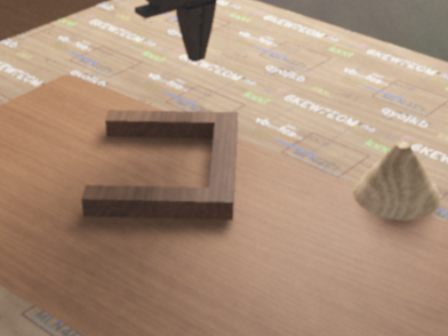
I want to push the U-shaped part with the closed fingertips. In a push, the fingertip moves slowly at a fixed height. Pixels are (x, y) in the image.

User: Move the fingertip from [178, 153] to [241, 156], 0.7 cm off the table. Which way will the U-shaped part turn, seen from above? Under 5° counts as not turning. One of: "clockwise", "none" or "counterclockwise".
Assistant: clockwise
